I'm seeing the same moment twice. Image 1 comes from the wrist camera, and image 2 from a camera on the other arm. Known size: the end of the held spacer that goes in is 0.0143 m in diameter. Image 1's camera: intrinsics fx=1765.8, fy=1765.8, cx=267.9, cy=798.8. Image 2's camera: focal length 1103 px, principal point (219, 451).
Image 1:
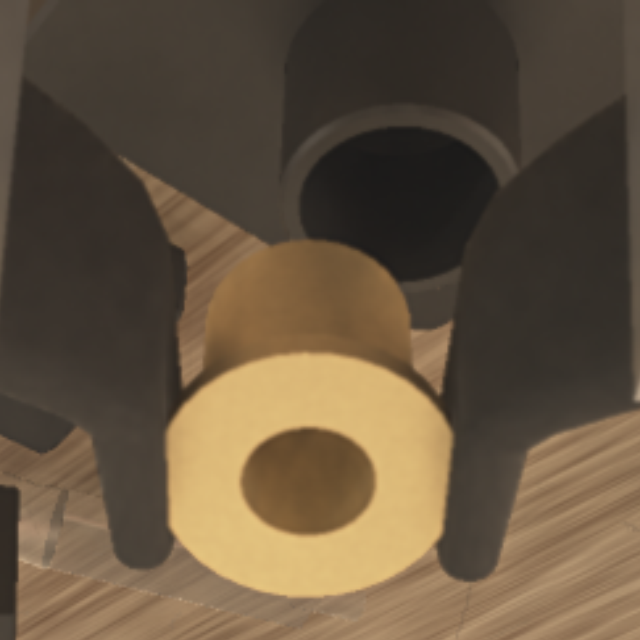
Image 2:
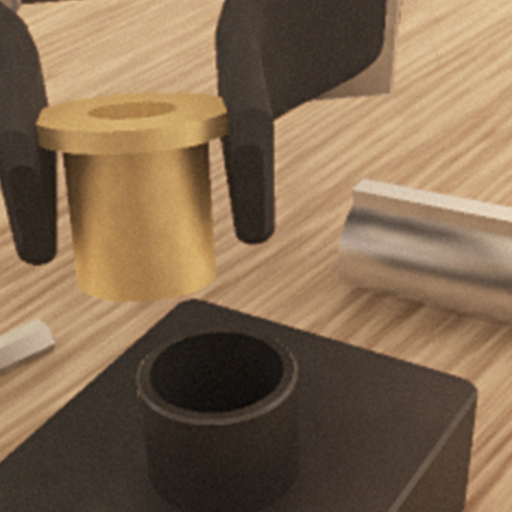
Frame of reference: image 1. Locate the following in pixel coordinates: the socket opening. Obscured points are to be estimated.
(399, 208)
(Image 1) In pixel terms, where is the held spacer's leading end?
(307, 332)
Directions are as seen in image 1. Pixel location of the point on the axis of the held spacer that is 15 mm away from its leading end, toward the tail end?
(308, 466)
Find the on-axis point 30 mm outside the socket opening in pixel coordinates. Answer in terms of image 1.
(397, 540)
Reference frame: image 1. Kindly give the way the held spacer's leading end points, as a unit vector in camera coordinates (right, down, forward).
[0.01, -0.75, 0.66]
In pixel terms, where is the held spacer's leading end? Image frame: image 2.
(146, 277)
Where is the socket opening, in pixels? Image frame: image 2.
(216, 370)
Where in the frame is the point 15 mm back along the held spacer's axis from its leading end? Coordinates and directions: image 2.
(134, 128)
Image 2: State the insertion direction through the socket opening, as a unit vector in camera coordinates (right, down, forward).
[0.06, 0.75, 0.65]
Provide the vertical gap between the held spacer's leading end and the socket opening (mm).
13 mm
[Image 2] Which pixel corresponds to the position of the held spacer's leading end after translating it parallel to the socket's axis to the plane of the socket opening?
(158, 375)
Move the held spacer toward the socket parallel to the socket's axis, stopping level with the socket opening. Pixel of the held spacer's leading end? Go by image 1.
(312, 203)
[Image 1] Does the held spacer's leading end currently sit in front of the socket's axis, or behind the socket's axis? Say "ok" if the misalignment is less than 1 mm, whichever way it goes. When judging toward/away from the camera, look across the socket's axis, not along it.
ok
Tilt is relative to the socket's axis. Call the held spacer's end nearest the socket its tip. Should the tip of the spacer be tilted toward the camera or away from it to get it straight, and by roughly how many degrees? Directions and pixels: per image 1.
Toward the camera, 13°
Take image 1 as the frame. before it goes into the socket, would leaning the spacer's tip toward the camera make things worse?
no
